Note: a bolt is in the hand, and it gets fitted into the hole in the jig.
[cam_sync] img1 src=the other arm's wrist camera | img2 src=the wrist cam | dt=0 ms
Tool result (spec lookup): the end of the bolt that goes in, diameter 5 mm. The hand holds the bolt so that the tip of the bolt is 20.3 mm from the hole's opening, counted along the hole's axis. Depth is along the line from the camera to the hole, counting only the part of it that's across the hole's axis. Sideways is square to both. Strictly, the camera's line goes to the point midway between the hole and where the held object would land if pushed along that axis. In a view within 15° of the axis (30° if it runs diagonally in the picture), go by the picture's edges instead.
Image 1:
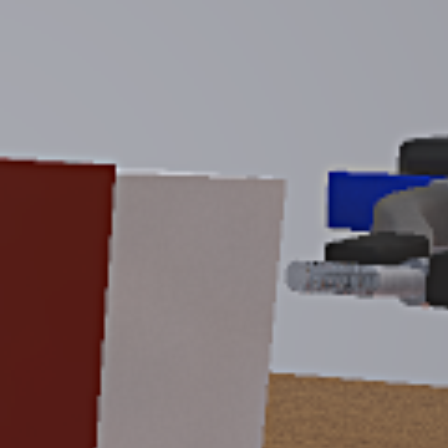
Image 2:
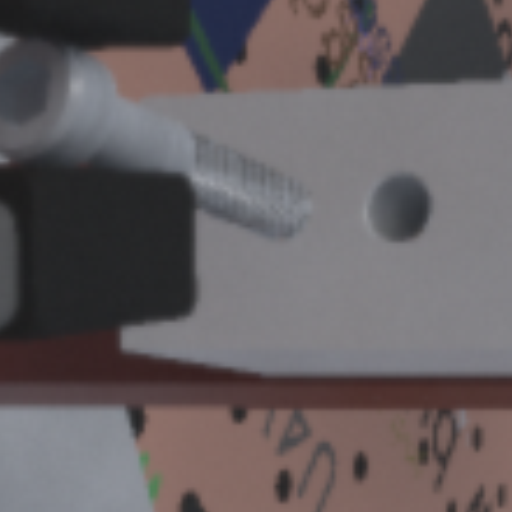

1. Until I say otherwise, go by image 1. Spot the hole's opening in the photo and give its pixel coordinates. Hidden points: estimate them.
[214, 283]
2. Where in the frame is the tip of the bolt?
[296, 276]
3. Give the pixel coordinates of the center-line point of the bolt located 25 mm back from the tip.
[411, 282]
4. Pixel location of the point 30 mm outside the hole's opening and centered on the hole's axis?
[361, 279]
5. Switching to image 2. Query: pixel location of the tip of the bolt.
[284, 210]
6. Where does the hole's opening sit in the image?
[397, 207]
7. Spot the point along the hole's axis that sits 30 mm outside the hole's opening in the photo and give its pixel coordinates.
[219, 130]
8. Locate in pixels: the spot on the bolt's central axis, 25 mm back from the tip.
[67, 114]
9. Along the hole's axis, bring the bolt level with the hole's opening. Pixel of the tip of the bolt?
[396, 252]
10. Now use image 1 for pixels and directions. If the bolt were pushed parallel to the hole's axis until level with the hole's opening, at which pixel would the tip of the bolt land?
[194, 278]
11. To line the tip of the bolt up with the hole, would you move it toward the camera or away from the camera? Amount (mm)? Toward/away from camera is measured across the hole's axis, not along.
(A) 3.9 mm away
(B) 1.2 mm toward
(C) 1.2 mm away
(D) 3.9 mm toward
D
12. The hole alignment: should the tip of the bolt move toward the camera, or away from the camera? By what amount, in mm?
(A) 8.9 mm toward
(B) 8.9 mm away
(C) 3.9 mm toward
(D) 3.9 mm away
C
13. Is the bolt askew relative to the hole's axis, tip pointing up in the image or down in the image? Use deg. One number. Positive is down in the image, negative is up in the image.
-4
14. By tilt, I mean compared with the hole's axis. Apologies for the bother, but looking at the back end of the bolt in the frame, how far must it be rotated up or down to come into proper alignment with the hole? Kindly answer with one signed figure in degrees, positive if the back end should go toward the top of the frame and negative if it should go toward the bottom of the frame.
+4°
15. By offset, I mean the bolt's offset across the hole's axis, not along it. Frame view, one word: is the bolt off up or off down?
up
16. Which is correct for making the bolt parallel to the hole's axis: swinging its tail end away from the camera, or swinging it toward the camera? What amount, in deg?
Away, 3°
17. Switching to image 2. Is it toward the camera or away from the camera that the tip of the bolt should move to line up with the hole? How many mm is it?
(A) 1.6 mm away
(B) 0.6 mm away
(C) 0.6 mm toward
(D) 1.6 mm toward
A
